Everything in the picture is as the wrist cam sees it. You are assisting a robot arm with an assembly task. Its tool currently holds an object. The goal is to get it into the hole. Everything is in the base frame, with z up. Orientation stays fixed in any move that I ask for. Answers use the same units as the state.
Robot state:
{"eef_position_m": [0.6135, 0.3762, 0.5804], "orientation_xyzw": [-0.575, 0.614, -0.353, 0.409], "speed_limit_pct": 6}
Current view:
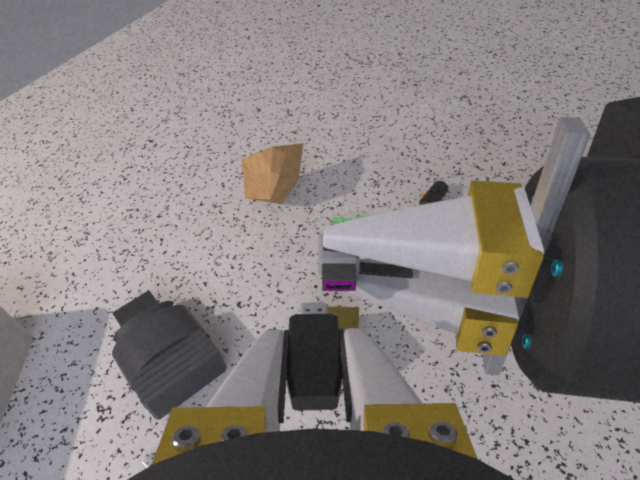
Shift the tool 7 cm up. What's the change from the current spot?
[0.0000, 0.0000, 0.0700]

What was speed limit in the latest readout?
6%
